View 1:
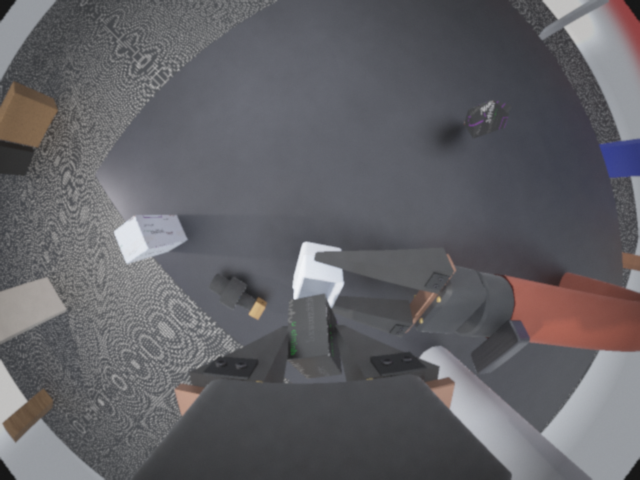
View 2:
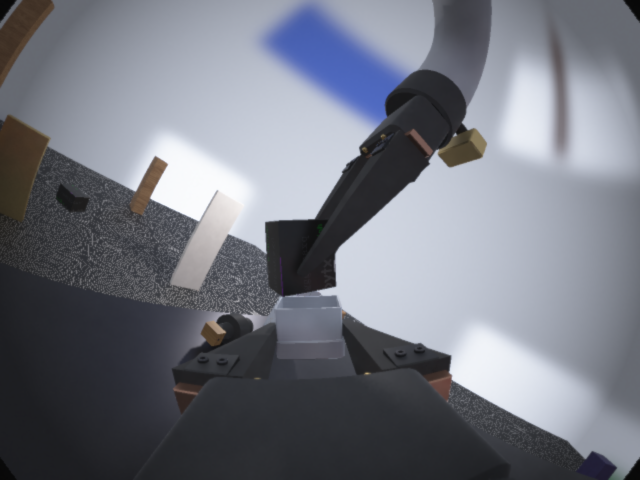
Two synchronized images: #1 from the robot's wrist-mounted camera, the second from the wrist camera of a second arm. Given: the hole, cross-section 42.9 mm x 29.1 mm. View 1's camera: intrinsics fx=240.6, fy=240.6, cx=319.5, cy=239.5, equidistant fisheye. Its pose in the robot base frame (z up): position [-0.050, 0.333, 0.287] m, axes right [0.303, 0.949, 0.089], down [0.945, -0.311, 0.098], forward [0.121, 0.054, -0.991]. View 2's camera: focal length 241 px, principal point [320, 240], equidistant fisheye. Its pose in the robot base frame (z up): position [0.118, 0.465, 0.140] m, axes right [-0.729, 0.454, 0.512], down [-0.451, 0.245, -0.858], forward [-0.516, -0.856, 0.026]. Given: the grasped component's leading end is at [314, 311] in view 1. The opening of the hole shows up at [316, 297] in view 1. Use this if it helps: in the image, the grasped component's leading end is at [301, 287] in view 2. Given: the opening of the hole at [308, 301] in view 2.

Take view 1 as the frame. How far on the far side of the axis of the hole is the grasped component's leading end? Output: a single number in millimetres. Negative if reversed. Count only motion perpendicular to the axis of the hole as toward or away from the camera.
4.1
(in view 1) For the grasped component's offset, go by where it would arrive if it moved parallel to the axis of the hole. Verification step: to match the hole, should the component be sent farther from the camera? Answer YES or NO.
NO
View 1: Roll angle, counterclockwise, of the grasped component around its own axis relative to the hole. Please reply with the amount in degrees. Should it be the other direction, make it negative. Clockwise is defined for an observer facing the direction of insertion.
30
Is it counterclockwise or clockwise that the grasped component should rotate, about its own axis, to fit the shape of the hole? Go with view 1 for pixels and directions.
clockwise
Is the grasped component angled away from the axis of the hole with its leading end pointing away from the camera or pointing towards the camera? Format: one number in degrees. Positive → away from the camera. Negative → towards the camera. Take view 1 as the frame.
0
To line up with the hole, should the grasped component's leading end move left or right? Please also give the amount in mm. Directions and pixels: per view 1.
right, 1.4 mm
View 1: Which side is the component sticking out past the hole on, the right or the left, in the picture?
left
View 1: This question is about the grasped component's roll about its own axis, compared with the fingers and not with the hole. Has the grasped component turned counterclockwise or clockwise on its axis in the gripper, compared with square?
counterclockwise
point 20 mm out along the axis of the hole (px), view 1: [316, 318]
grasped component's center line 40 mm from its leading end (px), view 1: [316, 357]
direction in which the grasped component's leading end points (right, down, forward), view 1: [-0.04, -0.63, 0.78]
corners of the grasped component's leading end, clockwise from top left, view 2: [269, 287], [317, 280], [335, 287], [282, 297]
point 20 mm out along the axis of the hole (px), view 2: [307, 275]
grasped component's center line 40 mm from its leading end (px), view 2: [299, 232]
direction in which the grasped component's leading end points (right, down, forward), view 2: [0.04, 1.00, 0.07]
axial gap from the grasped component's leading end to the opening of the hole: 10.7 mm
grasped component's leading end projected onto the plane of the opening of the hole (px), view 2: [302, 301]
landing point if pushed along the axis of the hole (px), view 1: [314, 300]
